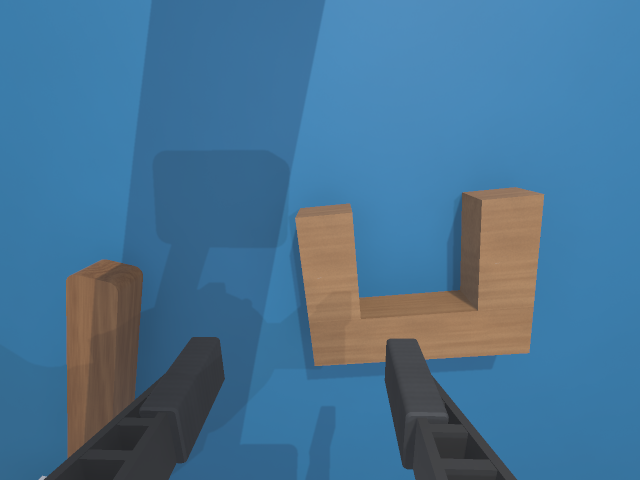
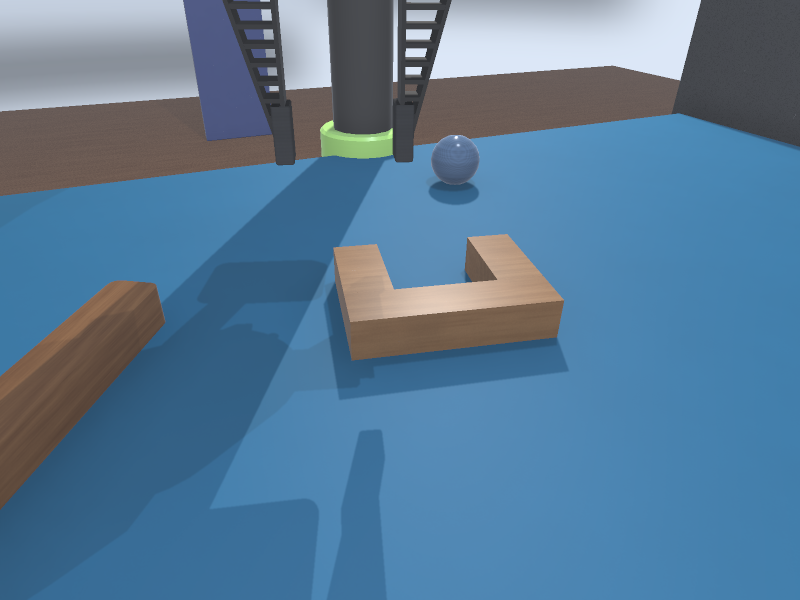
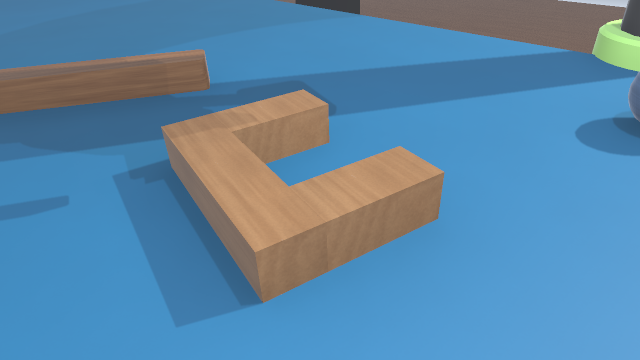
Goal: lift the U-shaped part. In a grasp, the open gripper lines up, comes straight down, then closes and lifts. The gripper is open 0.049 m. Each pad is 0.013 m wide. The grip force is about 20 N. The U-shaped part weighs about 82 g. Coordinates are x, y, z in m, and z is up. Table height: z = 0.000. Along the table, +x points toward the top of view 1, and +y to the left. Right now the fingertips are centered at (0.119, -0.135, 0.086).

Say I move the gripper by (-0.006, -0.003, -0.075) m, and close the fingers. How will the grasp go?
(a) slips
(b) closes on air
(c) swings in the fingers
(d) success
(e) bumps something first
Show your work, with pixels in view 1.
Open fingertips: (276, 277) and (369, 276)
Their height above the table: 0.012 m
Way in: clear.
The fingers overlap it by 0.012 m from their tips.
Width at the pads: 0.027 m
Once gripped, the pads press on it about 5° from head-on.
Weight: about 82 g
Center of mass: (412, 291), 0.044 m horizontally from the middle of where it's gripped
The pads can hold that.
Answer: d
